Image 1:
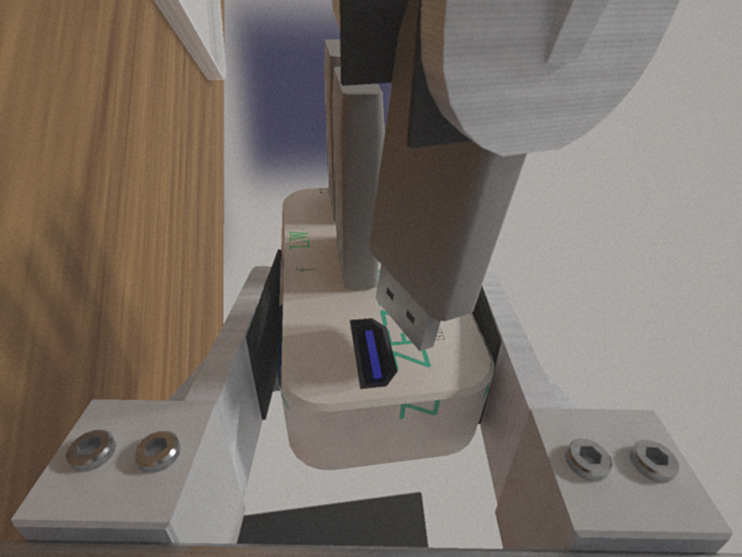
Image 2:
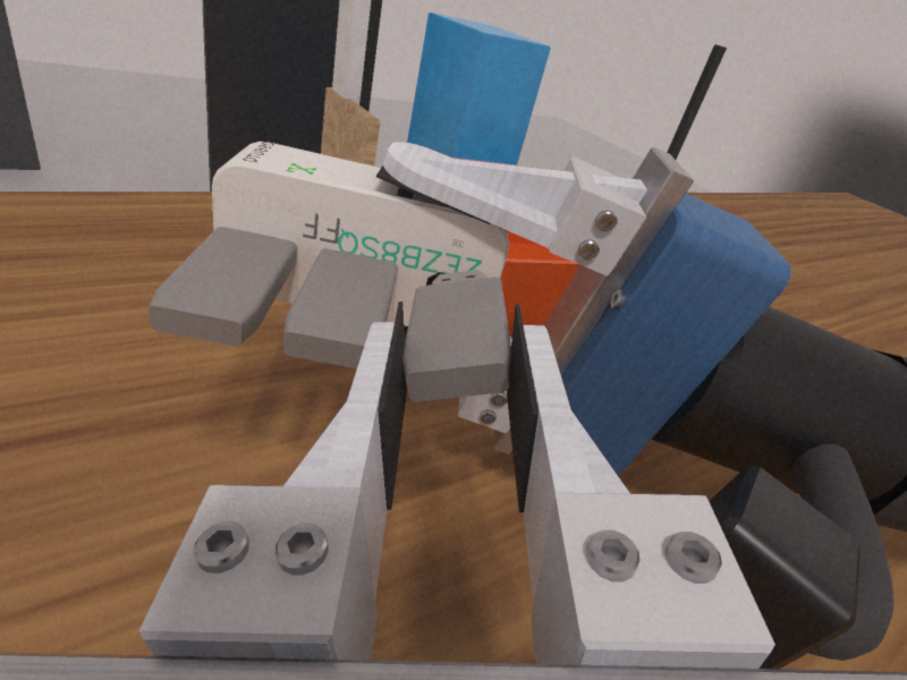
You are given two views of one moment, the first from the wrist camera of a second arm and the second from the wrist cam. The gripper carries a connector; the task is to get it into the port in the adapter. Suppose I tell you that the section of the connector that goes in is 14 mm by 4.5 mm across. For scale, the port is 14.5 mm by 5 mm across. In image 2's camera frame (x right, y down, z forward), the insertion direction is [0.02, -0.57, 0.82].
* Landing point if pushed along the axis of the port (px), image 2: [460, 268]
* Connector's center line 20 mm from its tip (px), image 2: [458, 314]
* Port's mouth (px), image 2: [456, 286]
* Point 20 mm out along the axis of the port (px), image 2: [454, 327]
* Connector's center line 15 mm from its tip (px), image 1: [423, 247]
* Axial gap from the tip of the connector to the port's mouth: 6.3 mm
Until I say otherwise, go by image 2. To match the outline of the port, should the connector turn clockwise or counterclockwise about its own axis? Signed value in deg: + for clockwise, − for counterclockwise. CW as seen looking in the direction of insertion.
21
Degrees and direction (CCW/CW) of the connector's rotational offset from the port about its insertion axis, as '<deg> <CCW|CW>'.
21 CCW
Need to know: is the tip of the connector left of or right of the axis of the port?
Right
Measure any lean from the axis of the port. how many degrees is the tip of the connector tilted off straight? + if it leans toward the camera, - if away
-6°
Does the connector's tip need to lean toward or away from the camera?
It needs to lean toward the camera.
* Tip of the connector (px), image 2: [459, 279]
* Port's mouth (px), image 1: [373, 350]
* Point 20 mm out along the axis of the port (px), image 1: [377, 258]
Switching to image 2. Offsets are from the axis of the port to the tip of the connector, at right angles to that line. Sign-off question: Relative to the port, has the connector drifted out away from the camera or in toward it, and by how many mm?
In toward the camera, 5.6 mm
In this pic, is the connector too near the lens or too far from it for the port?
Too near
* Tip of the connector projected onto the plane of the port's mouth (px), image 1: [404, 346]
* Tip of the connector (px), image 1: [406, 321]
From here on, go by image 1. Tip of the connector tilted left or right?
Left
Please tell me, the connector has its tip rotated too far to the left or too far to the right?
Too far to the left.
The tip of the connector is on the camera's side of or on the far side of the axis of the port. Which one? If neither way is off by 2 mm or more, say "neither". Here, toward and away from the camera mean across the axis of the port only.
neither
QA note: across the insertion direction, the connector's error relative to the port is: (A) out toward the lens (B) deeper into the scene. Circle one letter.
B
